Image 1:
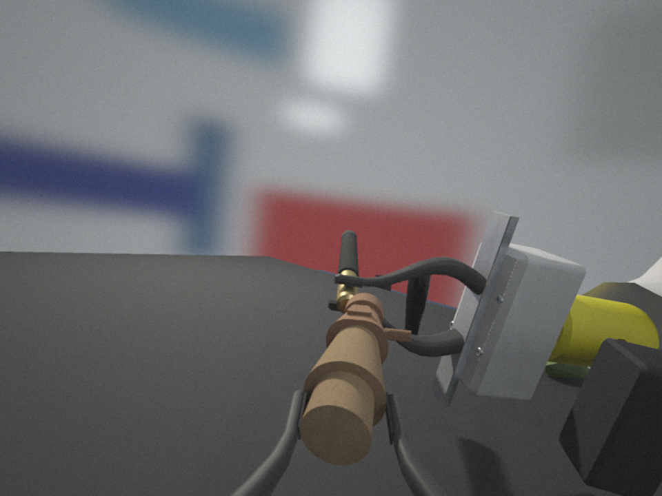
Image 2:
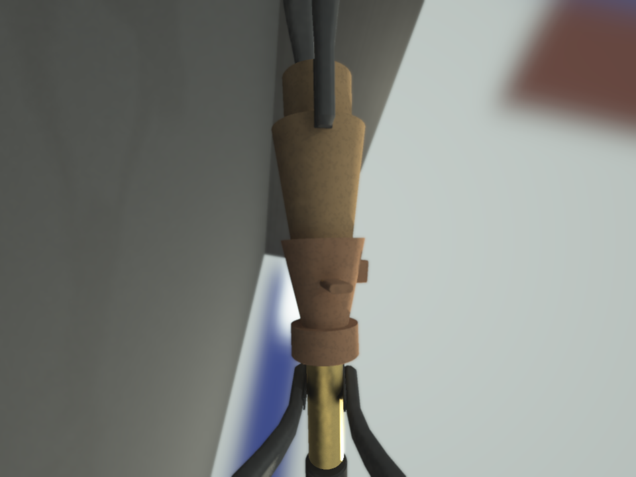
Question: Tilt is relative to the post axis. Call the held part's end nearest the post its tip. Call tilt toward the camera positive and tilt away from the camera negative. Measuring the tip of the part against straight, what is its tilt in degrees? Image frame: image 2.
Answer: +8°

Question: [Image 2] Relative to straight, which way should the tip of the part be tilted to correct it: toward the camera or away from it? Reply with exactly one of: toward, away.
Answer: away

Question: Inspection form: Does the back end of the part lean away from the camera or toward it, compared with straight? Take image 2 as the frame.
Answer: The back end leans 8° away from the camera.

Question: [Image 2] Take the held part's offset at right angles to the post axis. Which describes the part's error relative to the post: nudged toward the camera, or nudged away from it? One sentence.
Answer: It's nudged toward the camera.

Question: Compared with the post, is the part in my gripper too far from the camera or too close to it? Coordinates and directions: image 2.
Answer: It's too close to the camera.
